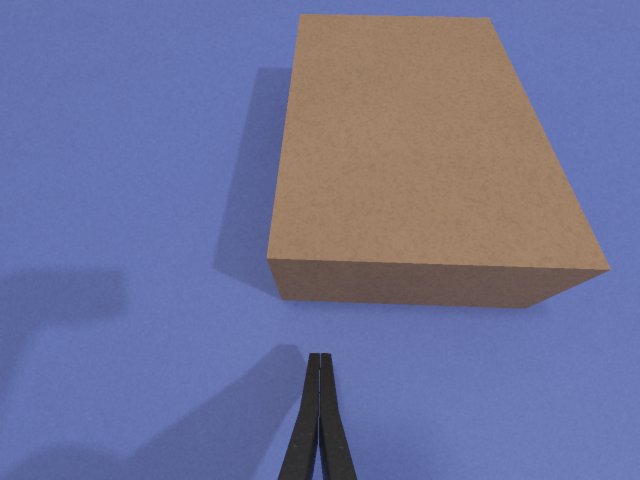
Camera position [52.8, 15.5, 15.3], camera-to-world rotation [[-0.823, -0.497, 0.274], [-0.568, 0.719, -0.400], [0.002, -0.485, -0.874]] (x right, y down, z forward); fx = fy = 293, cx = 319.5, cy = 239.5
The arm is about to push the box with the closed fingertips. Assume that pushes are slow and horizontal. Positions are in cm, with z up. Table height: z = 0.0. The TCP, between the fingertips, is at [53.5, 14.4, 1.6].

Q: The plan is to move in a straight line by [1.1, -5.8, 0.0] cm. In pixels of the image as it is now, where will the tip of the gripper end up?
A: [365, 255]

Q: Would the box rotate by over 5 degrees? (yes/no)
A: no

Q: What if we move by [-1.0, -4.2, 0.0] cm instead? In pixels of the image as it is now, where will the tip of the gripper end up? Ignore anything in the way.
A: [385, 303]

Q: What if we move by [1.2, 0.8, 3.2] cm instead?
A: [276, 360]

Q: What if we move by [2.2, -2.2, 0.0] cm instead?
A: [307, 299]

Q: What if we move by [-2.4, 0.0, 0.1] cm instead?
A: [369, 405]

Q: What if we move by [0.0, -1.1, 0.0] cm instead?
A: [334, 346]

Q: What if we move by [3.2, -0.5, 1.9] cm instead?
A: [262, 305]

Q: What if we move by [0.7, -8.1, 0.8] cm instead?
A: [396, 221]
